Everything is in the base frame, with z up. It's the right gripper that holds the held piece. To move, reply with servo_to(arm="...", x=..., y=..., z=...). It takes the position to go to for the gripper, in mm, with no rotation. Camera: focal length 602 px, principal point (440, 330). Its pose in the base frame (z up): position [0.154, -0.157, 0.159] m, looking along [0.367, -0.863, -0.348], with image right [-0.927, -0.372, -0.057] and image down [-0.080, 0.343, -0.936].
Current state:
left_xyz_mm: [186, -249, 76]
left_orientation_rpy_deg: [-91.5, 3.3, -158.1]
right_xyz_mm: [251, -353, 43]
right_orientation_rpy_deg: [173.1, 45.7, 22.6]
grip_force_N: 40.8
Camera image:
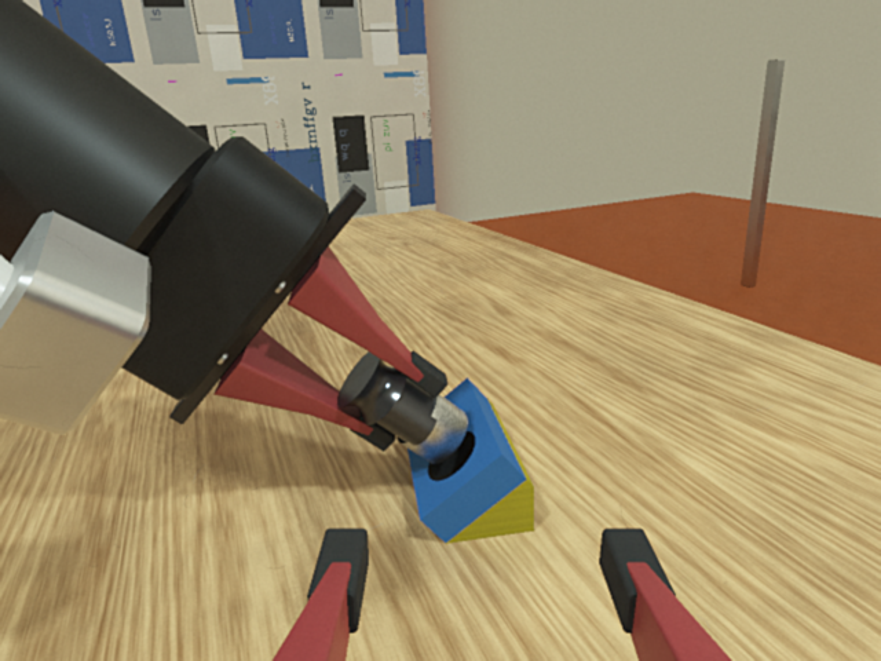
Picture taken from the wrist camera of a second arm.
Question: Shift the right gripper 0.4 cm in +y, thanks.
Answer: servo_to(arm="right", x=251, y=-349, z=43)
